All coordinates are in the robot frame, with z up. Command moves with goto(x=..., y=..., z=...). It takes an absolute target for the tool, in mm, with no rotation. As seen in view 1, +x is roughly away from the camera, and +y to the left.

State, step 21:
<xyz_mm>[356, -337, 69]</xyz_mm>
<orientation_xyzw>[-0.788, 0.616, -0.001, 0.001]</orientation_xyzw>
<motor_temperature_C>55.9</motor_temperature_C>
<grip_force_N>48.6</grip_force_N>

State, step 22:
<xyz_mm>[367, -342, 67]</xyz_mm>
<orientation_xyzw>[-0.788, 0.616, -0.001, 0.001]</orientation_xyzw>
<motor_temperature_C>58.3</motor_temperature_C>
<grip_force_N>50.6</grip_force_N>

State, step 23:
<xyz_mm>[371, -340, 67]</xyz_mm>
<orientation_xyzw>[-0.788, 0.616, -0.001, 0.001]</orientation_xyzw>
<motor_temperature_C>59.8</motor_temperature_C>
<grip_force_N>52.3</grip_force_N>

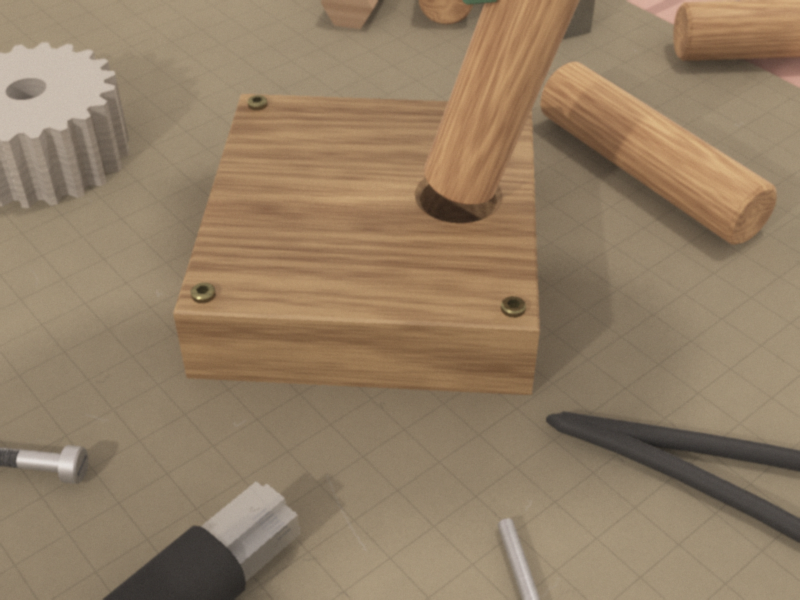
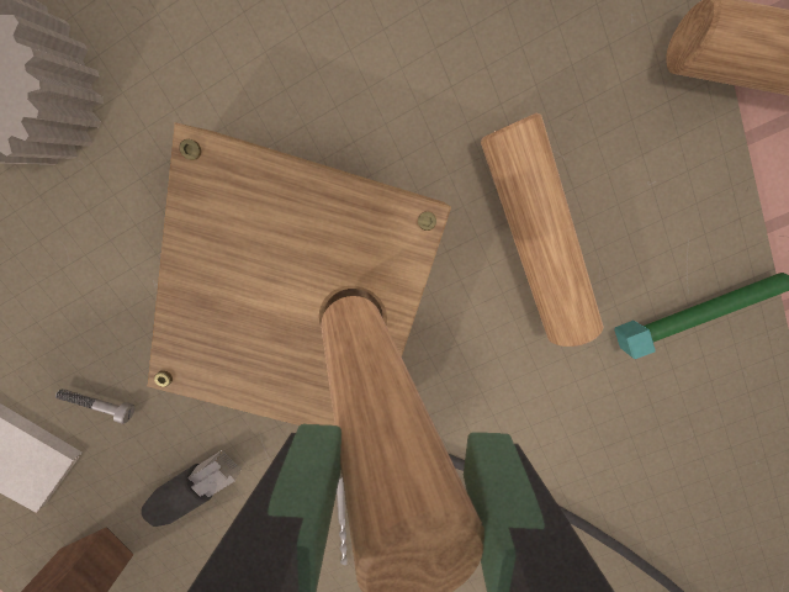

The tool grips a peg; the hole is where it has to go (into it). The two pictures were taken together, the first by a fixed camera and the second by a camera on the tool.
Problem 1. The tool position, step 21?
[356, -337, 69]
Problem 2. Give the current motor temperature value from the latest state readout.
59.8 C
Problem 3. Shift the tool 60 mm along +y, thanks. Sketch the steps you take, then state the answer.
Now at [371, -340, 67]
Move by [0, 60, 0]
x: 371 + 0 = 371
y: -340 + 60 = -280
z: 67 + 0 = 67
=> goto(x=371, y=-280, z=67)
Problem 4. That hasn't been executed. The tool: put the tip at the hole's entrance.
goto(x=371, y=-340, z=63)
